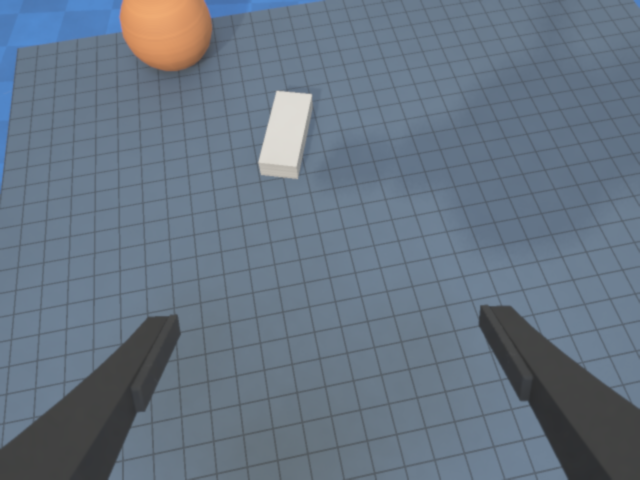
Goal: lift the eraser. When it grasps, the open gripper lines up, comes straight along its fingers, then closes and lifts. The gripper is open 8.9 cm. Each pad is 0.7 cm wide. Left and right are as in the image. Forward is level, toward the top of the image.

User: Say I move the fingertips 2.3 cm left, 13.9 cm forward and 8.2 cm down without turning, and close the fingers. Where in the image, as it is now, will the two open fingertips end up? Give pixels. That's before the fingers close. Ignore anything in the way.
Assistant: [209, 137] and [365, 132]

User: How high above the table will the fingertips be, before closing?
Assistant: 0.8 cm

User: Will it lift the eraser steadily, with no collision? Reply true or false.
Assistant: true

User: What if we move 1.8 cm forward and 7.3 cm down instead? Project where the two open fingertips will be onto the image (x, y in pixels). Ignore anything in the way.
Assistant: [229, 338] and [431, 332]
